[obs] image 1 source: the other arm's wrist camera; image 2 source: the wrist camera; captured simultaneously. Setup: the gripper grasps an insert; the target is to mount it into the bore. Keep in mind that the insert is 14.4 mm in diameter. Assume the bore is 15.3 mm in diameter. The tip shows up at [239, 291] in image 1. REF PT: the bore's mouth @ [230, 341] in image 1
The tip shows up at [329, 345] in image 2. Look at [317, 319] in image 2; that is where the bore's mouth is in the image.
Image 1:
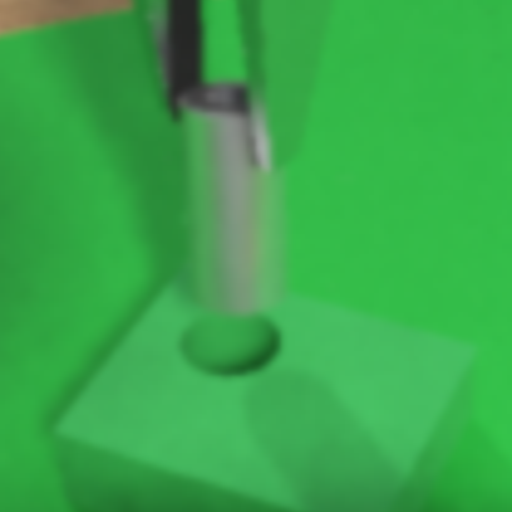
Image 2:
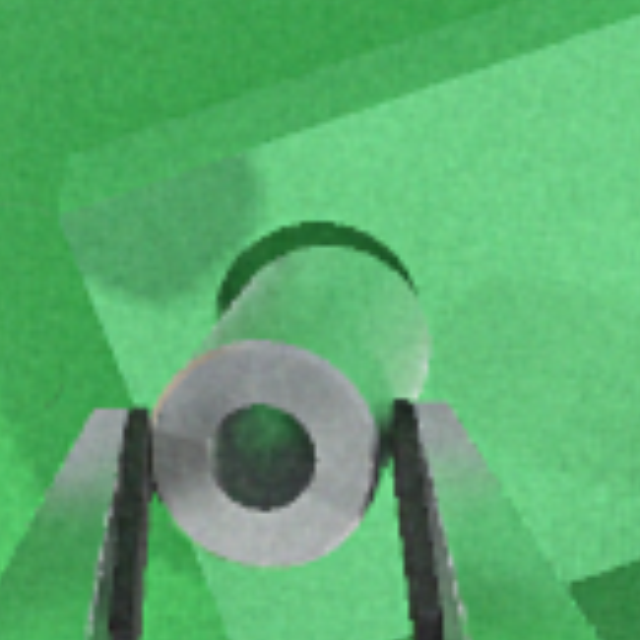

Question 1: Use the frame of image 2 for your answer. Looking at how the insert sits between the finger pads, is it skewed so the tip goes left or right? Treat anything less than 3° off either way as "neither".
Right
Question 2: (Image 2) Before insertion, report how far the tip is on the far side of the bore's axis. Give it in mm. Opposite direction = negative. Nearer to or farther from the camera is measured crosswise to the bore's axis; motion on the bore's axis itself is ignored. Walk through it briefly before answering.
Image 2: tip at [329, 345], bore at [317, 319]
Image 1: tip at [239, 291], bore at [230, 341]
Let g be the gap along the axis, d the offset away from image 2's camera, and s the offset to the right in image 2
s ≈ 0.7 mm
In image 2 it looks 1.9 mm out along the axis: 0.35 g + 0.94 d = 1.9
In image 1 it looks 7.3 mm out along the axis: 0.75 g - 0.48 d - 0.46 s = 7.3
Solving: g = 9.3 mm, d = -1.4 mm
Answer: -1.4
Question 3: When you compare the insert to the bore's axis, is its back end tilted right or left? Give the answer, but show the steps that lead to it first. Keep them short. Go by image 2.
Tip at [329, 345]
30 mm back along its center line: [262, 456]
If it were straight, that would be at [343, 523]
The difference has a component of 75.0 px left
At about 16.52 px/mm, that's 75.0 / 16.52 = 4.5 mm
Its back end leans asin(4.5 / 30) = 9° that way, so its tip points right
Answer: Left
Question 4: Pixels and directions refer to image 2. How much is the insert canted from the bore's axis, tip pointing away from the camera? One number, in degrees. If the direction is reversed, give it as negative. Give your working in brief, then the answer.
Tip at [329, 345]
30 mm back along its center line: [262, 456]
If it were straight, that would be at [343, 523]
The difference has a component of 68.9 px closer to the camera
At about 15.11 px/mm, that's 68.9 / 15.11 = 4.6 mm
Its back end leans asin(4.6 / 30) = 9° that way, so its tip points farther from the camera
Answer: 9
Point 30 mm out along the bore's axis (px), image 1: [224, 178]
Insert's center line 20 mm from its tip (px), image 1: [234, 165]
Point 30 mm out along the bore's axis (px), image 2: [328, 484]
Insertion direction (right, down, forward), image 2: [-0.05, -0.35, 0.94]
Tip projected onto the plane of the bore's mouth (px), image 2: [325, 300]
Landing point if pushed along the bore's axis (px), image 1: [241, 338]
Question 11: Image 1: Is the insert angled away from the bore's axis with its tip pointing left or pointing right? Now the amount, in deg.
0°
